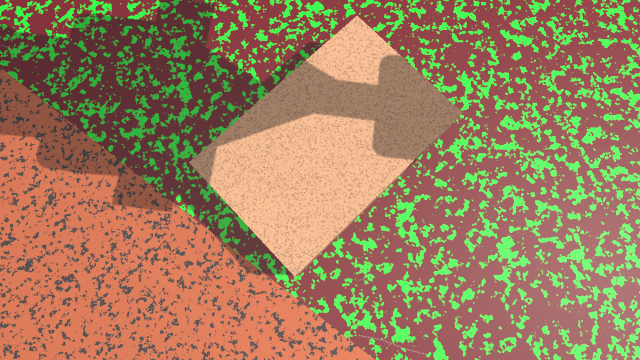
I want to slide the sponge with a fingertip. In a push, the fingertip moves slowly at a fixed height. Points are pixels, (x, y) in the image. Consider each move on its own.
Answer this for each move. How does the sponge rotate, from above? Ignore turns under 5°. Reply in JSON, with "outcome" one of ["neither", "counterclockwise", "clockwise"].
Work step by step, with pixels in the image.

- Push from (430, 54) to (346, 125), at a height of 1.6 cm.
Center of mass: (327, 146)
Looking along the push, its line passes 0.1 cm right of the center of mass.
That leaves almost no lever to turn it.
Answer: {"outcome": "neither"}

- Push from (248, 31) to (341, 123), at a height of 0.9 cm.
Center of mass: (327, 146)
Looking along the push, its line passes 1.4 cm left of the center of mass.
Pushing on the left turns it clockwise.
Answer: {"outcome": "clockwise"}

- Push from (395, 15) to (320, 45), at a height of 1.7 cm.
Center of mass: (327, 146)
Looking along the push, its line passes 4.5 cm right of the center of mass.
Pushing on the right turns it counterclockwise.
Answer: {"outcome": "counterclockwise"}

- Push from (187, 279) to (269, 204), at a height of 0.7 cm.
Center of mass: (327, 146)
The line of the push goes through the center of mass.
That leaves almost no lever to turn it.
Answer: {"outcome": "neither"}
